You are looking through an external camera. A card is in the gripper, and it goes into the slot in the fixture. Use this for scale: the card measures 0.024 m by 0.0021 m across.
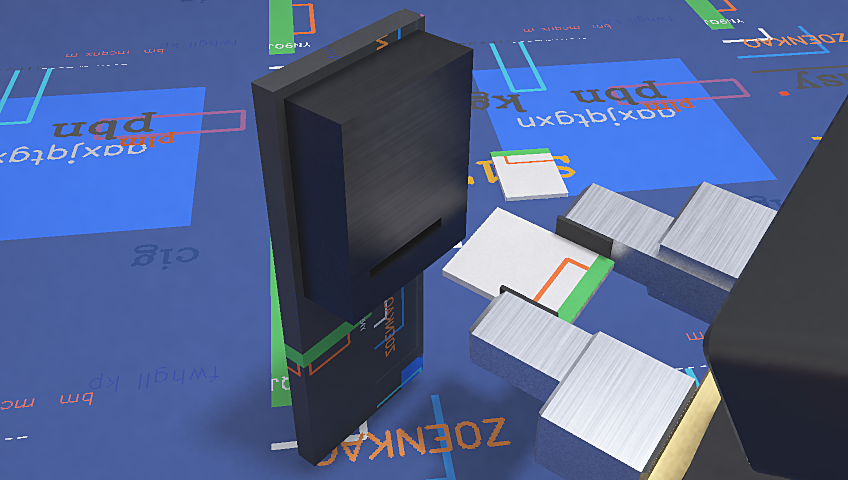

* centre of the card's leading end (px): x=470, y=240
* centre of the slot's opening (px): x=406, y=248
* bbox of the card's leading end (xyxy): [441, 206, 497, 275]
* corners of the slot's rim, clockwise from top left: x=369, y=270, x=441, y=217, x=441, y=227, x=370, y=281
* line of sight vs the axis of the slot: 60 degrees
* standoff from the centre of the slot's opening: 5.1 mm
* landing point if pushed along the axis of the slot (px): x=453, y=231
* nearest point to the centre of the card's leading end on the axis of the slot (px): x=424, y=257
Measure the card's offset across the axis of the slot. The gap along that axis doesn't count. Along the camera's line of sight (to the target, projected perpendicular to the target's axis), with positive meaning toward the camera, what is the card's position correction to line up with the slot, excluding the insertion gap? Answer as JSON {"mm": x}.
{"mm": 16.3}
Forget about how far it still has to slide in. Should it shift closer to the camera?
Yes
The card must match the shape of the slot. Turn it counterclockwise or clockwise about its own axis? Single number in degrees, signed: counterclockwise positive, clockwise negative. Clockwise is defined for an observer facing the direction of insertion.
-9
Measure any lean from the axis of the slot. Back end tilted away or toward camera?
away
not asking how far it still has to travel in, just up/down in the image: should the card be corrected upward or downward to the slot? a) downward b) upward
a
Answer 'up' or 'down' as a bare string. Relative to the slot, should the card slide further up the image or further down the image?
down
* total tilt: 6 degrees
